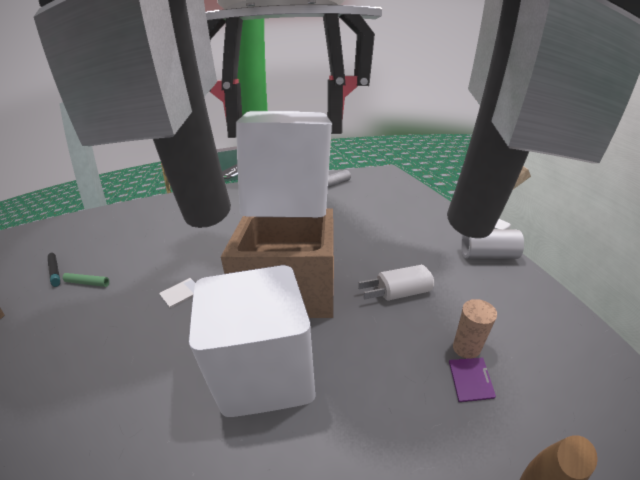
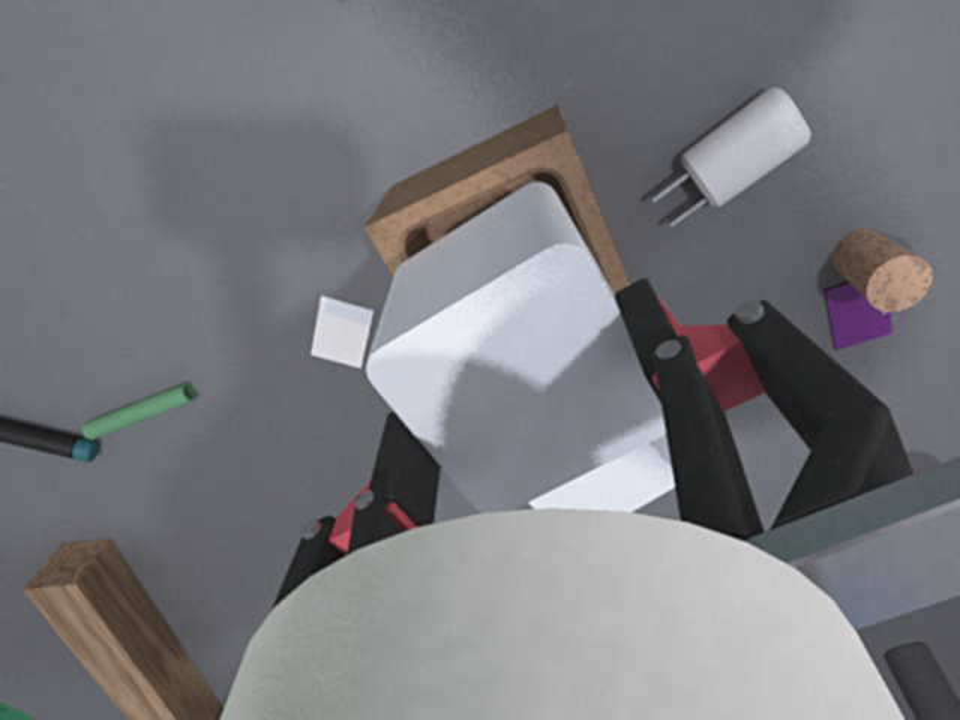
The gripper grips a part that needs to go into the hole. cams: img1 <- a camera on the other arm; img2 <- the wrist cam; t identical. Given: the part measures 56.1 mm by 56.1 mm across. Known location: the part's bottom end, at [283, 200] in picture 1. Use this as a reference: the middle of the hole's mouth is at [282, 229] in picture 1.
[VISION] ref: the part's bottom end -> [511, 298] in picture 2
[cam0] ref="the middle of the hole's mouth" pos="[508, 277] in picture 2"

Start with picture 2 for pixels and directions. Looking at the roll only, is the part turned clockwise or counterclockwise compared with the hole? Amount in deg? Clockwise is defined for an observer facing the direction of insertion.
6 degrees counterclockwise
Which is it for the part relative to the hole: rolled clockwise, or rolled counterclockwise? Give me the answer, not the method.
counterclockwise
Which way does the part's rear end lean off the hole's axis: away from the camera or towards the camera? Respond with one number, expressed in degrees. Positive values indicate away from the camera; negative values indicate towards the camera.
-3
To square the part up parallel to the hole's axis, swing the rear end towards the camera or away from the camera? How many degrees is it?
3 degrees away
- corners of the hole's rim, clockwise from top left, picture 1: [253, 213], [323, 212], [320, 249], [234, 250]
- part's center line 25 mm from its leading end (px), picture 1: [284, 166]
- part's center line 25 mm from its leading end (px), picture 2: [516, 332]
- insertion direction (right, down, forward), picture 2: [0.05, -0.50, 0.86]
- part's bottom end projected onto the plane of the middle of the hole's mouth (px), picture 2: [512, 271]
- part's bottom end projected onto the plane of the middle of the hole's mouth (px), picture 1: [286, 228]
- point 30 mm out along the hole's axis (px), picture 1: [279, 191]
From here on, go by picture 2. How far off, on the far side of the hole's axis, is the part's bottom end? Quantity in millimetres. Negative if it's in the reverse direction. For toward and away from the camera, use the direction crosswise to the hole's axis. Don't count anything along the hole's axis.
-3
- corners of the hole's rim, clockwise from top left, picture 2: [395, 238], [552, 165], [616, 314], [471, 371]
